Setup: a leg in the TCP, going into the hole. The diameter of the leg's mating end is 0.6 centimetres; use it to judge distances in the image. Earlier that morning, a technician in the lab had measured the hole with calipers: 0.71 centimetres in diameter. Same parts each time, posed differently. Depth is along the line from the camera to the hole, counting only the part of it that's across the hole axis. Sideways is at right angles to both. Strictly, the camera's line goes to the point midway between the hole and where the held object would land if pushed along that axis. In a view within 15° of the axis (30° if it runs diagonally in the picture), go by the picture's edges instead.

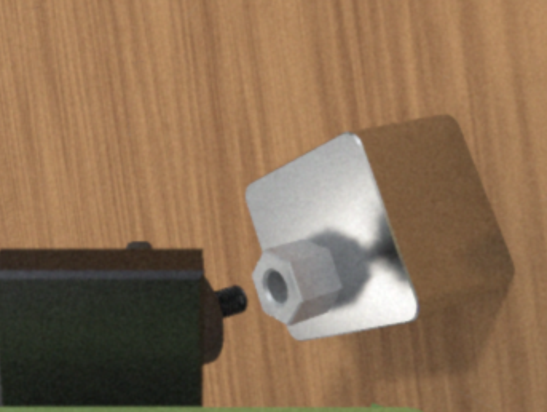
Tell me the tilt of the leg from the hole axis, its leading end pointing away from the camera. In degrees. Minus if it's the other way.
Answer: 0

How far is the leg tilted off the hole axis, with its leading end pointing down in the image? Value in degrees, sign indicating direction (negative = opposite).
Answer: 0

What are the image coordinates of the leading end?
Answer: [239, 298]

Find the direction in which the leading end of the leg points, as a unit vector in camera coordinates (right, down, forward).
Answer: [0.84, -0.15, 0.52]

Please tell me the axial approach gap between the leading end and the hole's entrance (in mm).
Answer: 8.9

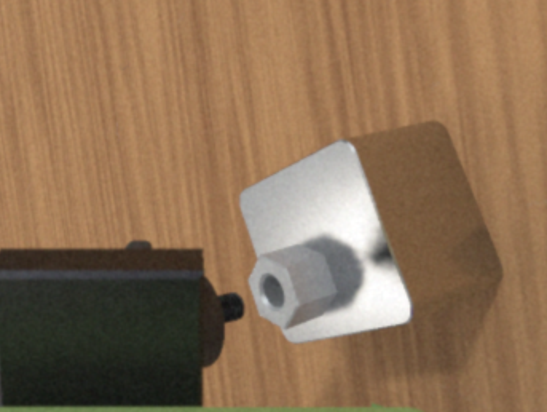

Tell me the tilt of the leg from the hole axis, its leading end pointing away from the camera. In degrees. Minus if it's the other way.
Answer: +4

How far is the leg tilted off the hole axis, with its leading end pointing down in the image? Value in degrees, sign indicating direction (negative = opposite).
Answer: +4

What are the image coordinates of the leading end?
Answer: [236, 305]

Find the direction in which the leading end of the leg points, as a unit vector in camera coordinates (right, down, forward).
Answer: [0.81, -0.07, 0.58]

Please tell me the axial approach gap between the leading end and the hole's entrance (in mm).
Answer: 10.0

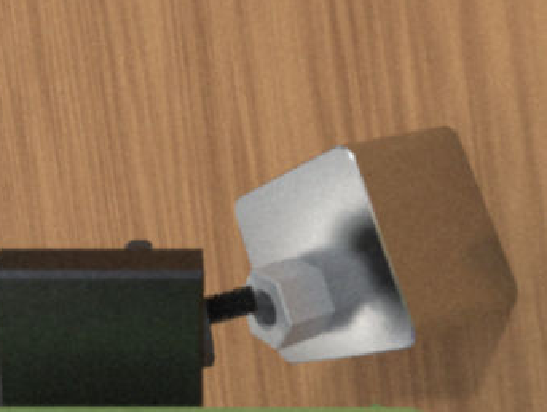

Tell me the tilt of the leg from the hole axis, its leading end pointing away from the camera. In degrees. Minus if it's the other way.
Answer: -20

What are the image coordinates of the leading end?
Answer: [253, 298]

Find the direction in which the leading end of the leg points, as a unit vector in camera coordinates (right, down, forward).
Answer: [0.96, -0.22, 0.19]

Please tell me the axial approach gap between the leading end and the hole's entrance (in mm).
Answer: 3.2
